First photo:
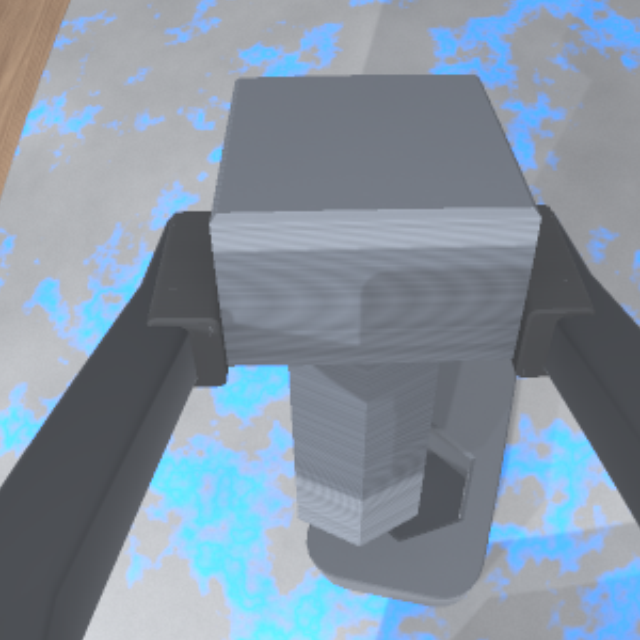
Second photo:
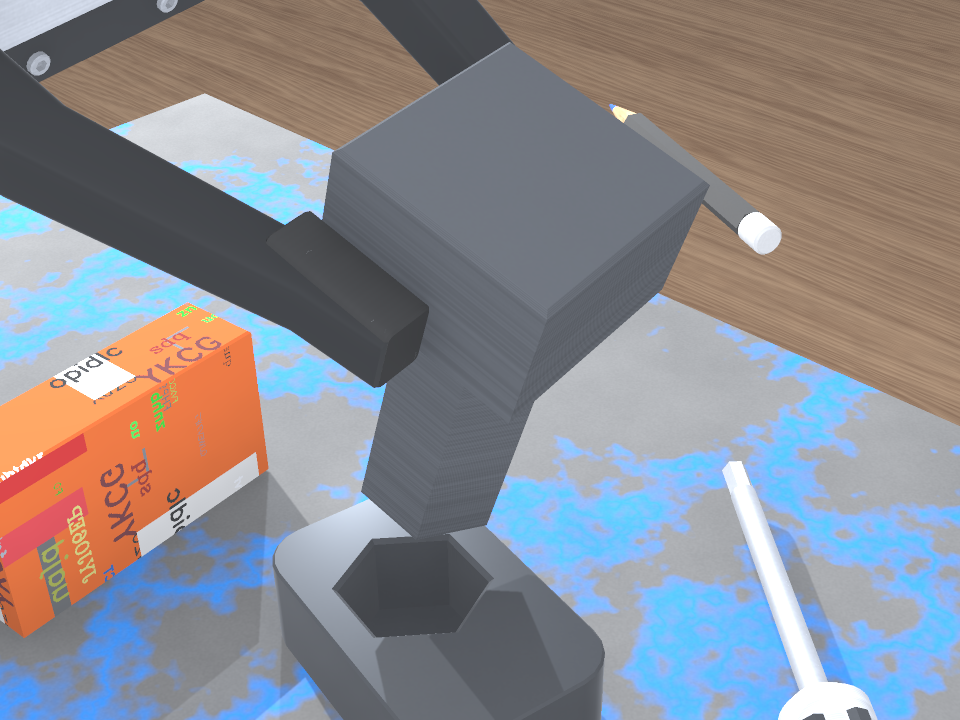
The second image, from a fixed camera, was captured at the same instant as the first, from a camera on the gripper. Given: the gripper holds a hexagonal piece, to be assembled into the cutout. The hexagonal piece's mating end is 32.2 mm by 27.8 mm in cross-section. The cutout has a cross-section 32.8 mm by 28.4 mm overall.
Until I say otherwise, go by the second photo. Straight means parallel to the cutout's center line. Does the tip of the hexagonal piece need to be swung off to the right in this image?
Yes.
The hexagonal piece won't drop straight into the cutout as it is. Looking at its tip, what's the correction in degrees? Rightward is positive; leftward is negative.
+10.6°
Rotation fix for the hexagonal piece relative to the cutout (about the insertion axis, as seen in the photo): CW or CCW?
CW
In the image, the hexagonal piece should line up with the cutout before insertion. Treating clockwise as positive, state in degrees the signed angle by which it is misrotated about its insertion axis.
-16.6°
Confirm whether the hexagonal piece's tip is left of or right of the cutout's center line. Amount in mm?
right, 5.1 mm
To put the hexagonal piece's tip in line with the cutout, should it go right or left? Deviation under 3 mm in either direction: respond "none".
left
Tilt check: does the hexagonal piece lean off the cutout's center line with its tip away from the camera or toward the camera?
away
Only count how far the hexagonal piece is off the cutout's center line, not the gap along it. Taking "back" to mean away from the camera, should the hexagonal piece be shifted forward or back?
forward
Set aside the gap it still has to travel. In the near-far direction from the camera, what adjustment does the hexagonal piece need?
Move it nearer the camera.
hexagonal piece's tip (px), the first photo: x=356, y=489
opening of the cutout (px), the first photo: x=412, y=478
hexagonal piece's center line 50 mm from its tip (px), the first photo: x=361, y=341
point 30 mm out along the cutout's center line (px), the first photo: x=413, y=444
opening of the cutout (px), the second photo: x=413, y=583
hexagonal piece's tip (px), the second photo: x=431, y=478
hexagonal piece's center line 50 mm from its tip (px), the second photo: x=475, y=336
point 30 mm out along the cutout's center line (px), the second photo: x=407, y=475
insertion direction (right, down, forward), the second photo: [0.01, 0.82, 0.57]
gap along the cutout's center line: 17.1 mm
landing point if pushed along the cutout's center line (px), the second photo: x=434, y=537
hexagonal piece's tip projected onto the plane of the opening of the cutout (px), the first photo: x=360, y=505
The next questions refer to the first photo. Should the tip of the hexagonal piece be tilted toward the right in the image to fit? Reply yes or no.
yes
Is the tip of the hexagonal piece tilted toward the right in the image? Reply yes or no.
no
